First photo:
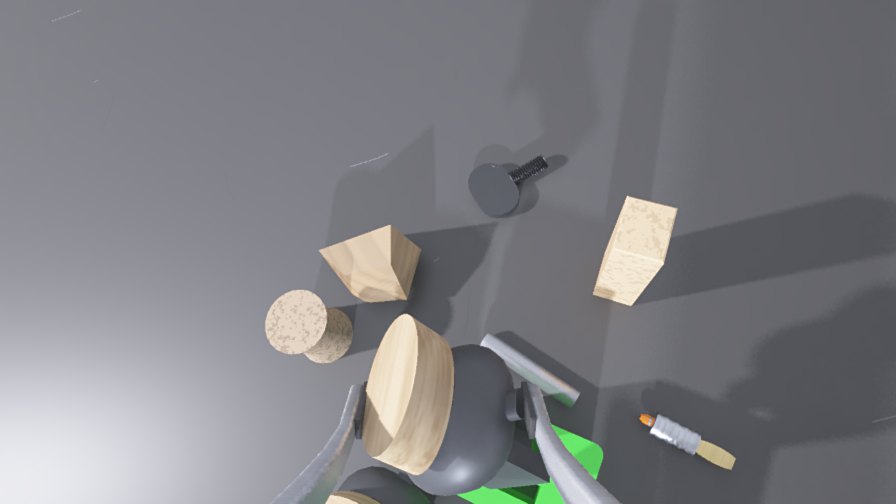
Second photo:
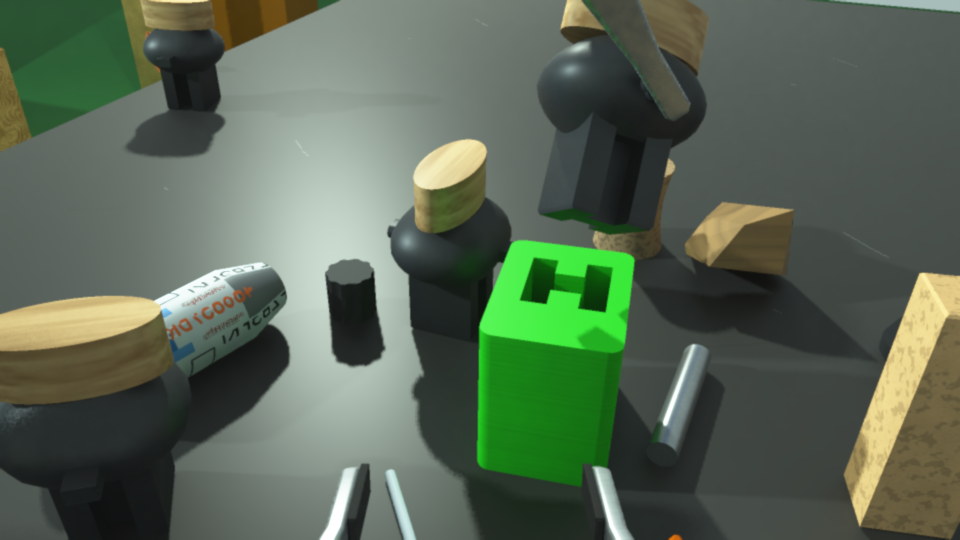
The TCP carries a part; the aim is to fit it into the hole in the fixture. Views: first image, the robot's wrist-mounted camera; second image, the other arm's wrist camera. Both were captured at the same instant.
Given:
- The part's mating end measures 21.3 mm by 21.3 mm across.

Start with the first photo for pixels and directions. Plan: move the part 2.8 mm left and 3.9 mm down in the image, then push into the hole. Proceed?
Not yet. Swing the part's tail end 32 deg right and 19 deg down in the image, pivoting on its tip. Roll it 26 deg clockwise, as seen from its tail end. Then make that move, and guide it straight in.
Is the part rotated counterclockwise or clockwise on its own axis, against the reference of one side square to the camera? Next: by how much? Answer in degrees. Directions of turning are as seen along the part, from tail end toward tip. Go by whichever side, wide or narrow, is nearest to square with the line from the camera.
30 deg counterclockwise
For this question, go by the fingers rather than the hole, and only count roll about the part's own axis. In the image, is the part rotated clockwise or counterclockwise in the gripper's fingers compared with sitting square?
clockwise
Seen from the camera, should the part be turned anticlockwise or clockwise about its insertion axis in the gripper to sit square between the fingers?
Anticlockwise
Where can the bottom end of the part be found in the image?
(521, 451)
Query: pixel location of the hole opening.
(515, 461)
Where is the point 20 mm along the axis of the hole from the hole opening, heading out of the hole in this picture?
(512, 464)
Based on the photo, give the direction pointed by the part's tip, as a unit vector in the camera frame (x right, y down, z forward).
[0.65, 0.52, 0.55]
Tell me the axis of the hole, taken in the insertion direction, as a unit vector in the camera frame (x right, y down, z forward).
[0.16, 0.32, 0.93]
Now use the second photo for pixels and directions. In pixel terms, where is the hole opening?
(567, 283)
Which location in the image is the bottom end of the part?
(592, 222)
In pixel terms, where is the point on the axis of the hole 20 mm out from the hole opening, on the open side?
(573, 215)
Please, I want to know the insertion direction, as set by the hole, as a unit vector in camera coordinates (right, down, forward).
[-0.01, 0.85, 0.53]
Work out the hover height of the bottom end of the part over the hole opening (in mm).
19.2
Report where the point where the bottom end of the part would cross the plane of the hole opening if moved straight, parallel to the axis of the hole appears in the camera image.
(585, 288)
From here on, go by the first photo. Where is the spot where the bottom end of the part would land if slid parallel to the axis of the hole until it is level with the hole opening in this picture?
(522, 448)
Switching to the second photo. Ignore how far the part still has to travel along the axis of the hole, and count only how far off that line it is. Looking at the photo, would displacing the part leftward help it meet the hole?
Yes
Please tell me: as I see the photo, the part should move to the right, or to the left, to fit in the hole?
To the left
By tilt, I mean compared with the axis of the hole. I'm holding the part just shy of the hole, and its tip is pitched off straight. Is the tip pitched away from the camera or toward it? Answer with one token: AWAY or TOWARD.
TOWARD
